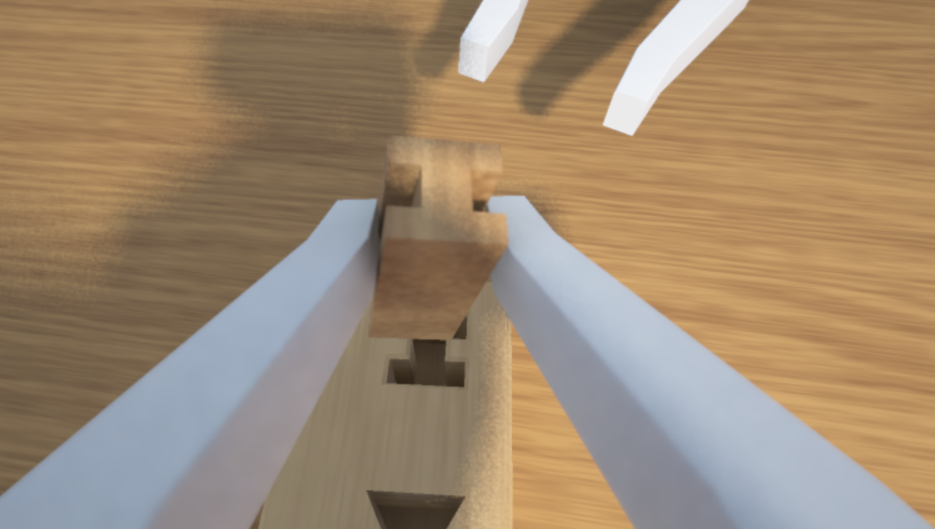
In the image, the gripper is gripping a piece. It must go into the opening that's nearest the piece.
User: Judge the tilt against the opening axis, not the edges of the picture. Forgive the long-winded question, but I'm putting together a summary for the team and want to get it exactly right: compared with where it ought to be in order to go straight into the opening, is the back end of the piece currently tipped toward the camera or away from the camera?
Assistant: Toward
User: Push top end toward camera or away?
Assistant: away
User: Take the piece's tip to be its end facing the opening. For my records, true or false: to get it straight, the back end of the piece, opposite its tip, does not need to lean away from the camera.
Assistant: False
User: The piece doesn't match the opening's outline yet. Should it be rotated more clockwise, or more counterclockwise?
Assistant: It should be rotated more clockwise.
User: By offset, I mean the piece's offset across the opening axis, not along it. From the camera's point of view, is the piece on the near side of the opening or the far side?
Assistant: The far side.
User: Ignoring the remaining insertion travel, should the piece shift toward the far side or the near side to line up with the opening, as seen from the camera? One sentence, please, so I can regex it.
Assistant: It should shift toward the near side.
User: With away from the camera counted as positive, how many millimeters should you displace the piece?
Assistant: -2.0 mm
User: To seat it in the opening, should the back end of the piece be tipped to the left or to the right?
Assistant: left
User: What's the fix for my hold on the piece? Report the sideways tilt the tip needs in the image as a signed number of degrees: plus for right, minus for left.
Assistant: 10°
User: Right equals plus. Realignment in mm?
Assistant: 2.5 mm
